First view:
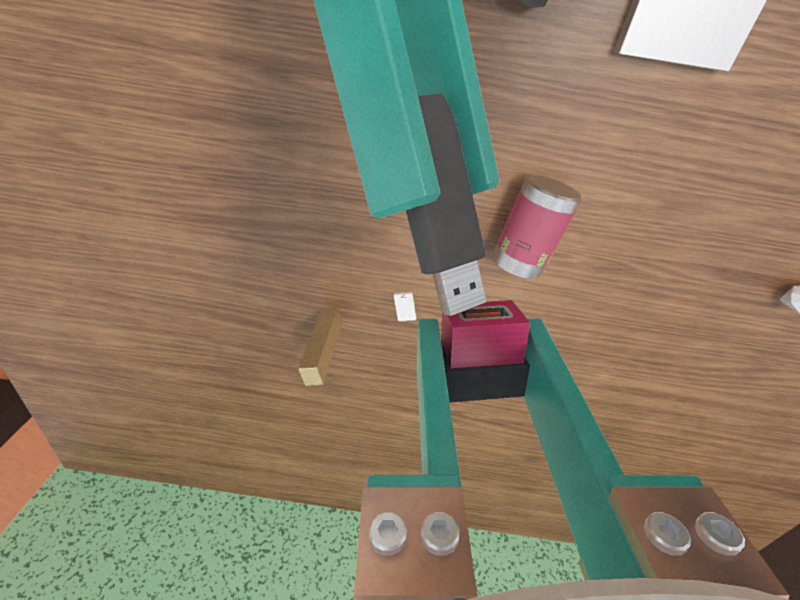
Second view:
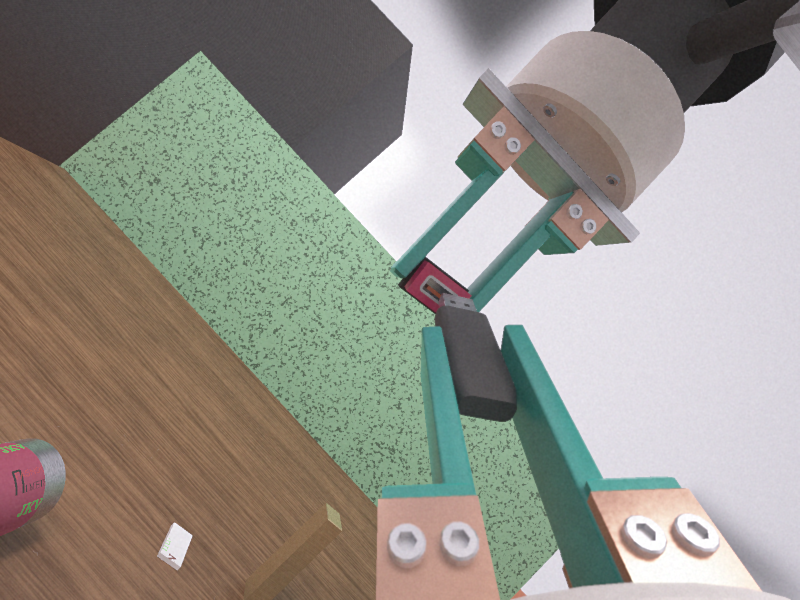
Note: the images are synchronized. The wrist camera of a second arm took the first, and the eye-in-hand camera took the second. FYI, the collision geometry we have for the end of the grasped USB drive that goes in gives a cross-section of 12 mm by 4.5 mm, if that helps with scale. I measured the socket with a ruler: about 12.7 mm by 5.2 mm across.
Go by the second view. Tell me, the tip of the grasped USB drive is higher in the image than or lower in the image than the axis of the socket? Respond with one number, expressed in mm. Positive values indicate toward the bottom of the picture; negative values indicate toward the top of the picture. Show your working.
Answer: Tip at (455, 300), socket at (439, 293)
Gap along the axis ≈ 2.4 mm
Pushed straight in, it lands at (454, 299)
Its miss has a component of 6.9 px toward the bottom of the picture
Scale that way ≈ 2.64 px/mm
Offset = 6.9 / 2.64 = 2.6 mm
Answer: 2.6
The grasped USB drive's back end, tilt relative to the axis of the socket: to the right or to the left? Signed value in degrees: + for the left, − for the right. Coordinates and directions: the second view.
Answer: 1
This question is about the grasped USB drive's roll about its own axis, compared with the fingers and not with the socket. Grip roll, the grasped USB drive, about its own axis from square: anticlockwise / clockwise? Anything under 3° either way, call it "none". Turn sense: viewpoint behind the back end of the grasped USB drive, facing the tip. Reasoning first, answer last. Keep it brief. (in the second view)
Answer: Across its tip, its midline runs from (440, 297) to (470, 304)
Square in the fingers, that would run from (439, 301) to (471, 300)
So it's rolled about 16° clockwise
Answer: clockwise
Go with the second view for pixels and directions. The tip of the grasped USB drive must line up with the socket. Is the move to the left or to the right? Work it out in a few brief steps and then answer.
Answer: Tip at (455, 300), socket at (439, 293)
Gap along the axis ≈ 2.4 mm
Pushed straight in, it lands at (454, 299)
Its miss has a component of 14.9 px to the right
Scale that way ≈ 2.65 px/mm
Offset = 14.9 / 2.65 = 5.6 mm
Answer: left
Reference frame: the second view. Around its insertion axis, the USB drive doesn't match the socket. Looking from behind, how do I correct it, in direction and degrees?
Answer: Clockwise by 23°
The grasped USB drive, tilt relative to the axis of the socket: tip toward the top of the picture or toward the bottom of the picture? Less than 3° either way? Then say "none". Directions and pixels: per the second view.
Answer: up
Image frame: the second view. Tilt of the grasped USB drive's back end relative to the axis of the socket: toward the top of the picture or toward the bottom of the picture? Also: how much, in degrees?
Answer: down, 22°
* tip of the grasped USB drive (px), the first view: (464, 308)
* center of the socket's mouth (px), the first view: (484, 312)
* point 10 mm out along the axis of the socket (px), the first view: (487, 279)
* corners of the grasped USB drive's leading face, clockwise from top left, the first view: (442, 315), (476, 301), (487, 302), (451, 316)
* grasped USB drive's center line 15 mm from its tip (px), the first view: (451, 254)
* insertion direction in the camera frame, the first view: [0.01, 0.89, 0.45]
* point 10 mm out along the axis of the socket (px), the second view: (443, 296)
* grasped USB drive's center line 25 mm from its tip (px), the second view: (467, 341)
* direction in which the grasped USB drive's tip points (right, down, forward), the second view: [-0.03, -0.51, 0.86]
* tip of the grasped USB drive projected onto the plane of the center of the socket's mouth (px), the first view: (464, 316)
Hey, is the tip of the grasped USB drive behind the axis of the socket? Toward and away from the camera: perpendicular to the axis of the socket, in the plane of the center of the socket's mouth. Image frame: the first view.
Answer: no
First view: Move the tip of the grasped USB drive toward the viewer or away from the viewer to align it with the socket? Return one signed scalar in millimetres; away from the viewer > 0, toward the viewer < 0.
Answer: 3.2
